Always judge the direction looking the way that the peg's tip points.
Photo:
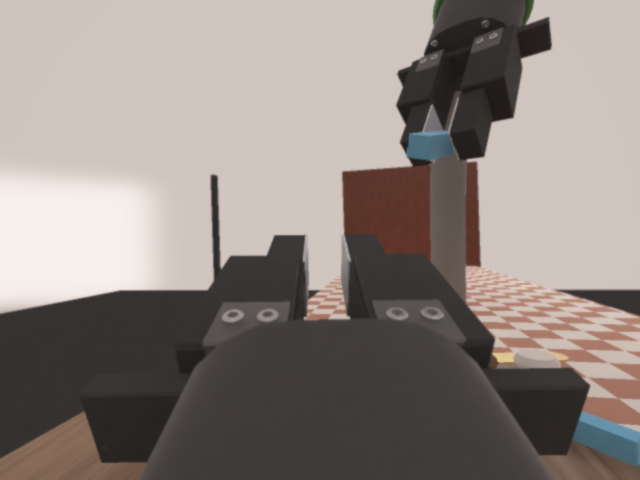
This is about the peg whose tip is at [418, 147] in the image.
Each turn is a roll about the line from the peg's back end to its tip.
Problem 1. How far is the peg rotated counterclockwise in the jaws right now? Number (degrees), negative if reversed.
+15.3
